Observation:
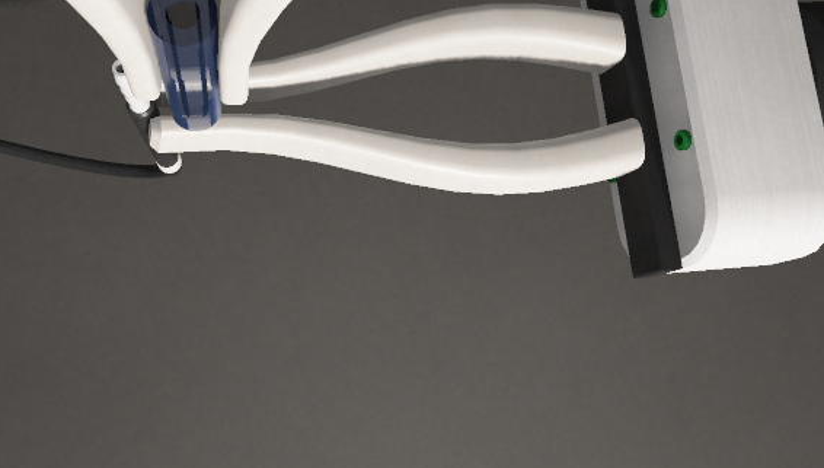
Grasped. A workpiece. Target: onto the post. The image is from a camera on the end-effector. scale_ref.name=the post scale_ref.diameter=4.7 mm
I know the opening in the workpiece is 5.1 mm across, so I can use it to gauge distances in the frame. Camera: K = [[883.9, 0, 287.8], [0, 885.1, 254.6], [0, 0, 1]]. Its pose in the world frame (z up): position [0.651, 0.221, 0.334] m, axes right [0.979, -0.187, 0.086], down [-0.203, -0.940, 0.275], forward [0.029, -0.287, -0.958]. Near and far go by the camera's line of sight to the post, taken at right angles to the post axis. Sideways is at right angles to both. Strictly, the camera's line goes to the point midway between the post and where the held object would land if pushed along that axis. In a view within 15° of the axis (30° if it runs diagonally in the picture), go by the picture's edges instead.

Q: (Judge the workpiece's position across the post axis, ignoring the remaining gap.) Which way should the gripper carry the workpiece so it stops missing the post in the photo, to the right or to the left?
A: It should carry it to the left.
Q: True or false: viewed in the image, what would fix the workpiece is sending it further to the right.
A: False
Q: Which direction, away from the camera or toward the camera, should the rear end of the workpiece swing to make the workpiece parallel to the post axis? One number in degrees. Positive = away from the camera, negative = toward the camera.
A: 2.7
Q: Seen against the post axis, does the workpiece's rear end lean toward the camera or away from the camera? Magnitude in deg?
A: toward, 2.7 degrees
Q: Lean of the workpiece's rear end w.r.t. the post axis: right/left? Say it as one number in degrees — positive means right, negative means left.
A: 2.8
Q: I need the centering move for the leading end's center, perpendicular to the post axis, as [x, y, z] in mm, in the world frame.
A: [-13.0, 10.0, -4.8]
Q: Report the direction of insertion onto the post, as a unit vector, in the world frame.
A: [0.00, -0.43, -0.90]
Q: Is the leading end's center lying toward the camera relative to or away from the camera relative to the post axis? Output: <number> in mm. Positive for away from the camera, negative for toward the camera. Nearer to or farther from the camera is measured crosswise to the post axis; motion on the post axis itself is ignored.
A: -13.5
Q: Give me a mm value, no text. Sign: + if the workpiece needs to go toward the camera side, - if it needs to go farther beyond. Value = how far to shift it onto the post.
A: -13.5
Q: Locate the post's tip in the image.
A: (121, 67)
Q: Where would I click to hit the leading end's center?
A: (195, 106)
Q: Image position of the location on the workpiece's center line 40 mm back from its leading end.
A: (184, 26)
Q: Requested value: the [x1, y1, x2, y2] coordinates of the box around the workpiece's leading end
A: [169, 81, 222, 131]
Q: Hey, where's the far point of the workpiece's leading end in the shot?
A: (186, 83)
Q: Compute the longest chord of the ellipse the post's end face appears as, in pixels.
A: 18 px
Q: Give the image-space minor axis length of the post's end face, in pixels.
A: 17 px
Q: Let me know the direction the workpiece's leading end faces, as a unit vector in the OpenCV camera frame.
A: [-0.06, 0.14, 0.99]
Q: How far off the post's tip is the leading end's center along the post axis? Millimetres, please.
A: 0.5 mm
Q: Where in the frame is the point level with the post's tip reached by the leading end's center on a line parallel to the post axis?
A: (196, 107)
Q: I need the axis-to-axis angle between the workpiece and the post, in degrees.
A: 3.9 degrees
